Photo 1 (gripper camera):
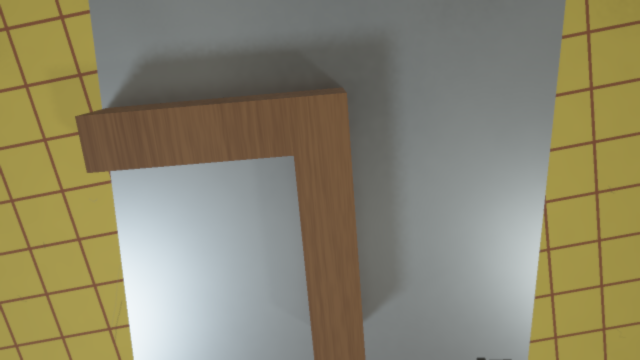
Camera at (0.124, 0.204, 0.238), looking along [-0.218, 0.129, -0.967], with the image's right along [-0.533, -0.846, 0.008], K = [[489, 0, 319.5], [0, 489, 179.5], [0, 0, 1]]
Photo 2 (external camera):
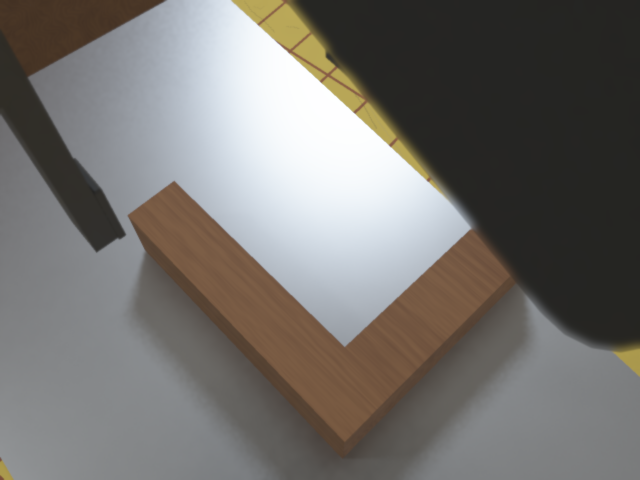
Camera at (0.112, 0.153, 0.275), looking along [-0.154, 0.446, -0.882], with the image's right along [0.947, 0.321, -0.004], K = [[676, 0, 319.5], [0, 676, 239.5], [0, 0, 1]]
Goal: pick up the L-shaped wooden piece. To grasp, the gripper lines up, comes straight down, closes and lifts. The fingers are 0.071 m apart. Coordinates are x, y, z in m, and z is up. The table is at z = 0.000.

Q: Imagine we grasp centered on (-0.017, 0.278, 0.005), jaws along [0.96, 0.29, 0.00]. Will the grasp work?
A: No.

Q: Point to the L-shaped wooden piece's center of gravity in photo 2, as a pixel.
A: (331, 311)
